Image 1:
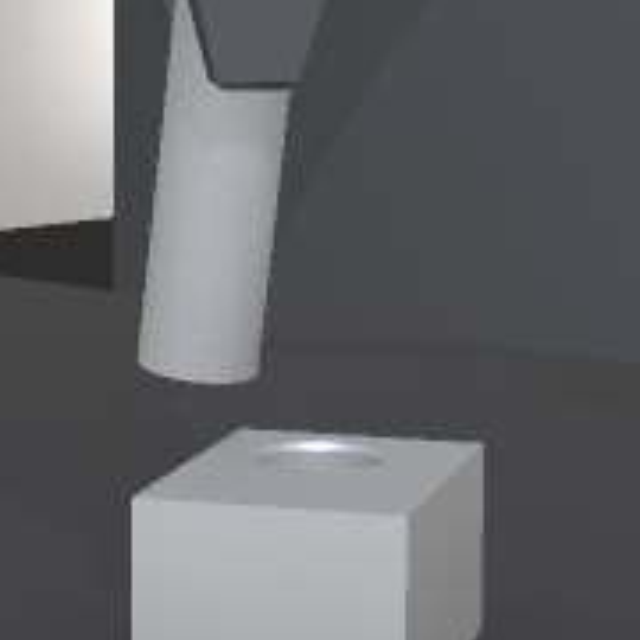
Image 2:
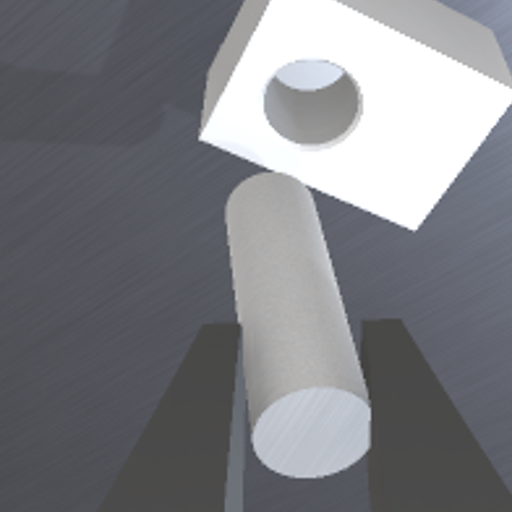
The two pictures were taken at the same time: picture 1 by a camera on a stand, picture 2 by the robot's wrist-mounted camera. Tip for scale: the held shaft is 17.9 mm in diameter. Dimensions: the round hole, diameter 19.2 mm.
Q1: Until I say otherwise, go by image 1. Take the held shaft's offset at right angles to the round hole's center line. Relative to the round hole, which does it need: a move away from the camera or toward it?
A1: toward

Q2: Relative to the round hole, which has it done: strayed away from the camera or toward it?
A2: away

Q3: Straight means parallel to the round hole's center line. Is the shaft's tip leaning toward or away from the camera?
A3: It's leaning away from the camera.

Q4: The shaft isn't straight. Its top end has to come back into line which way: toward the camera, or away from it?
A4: away

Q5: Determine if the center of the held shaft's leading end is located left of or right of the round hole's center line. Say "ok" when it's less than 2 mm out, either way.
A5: left

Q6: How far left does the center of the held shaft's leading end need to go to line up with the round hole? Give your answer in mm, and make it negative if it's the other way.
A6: -18.1

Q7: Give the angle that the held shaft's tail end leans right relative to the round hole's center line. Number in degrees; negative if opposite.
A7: 6

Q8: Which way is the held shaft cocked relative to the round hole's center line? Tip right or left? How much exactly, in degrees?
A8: left, 6 deg

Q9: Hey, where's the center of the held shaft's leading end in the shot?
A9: (197, 366)

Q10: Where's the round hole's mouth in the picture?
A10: (318, 456)

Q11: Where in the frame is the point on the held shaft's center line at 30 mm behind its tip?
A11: (219, 169)

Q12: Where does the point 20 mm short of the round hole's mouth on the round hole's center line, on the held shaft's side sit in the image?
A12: (320, 322)

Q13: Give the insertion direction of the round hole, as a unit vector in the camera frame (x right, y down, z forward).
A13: [-0.01, 0.99, 0.12]

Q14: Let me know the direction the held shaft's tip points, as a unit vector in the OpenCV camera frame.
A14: [-0.11, 0.97, 0.22]

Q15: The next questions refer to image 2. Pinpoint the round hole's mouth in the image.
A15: (311, 106)

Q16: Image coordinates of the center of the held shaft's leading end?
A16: (270, 211)

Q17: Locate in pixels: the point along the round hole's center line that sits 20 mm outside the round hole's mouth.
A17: (313, 160)

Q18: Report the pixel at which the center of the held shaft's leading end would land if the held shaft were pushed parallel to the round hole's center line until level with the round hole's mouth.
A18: (270, 176)

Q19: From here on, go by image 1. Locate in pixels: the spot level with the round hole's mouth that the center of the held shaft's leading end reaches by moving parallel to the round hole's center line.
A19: (197, 448)
